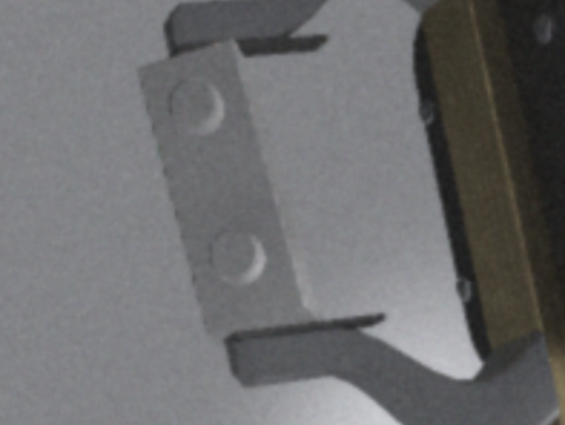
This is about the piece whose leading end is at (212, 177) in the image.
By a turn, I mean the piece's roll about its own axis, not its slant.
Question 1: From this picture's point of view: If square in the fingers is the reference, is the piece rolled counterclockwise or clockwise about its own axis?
counterclockwise
